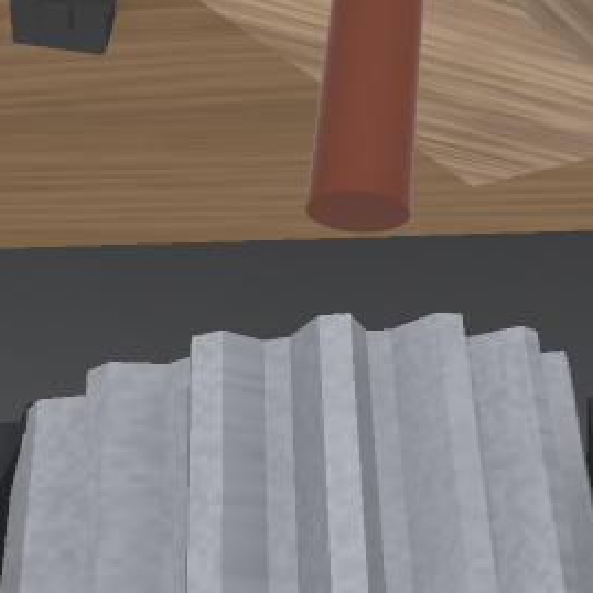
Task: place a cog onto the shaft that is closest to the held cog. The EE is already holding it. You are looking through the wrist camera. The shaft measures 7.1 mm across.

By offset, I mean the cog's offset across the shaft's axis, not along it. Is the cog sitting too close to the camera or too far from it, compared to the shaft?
Too close

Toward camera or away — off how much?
3 mm toward the camera.

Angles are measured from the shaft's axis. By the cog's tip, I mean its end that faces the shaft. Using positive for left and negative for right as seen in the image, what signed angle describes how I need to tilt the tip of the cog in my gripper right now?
-9°

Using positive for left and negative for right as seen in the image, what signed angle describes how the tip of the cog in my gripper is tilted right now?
9°

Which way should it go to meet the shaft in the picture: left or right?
Right

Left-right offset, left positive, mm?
2 mm
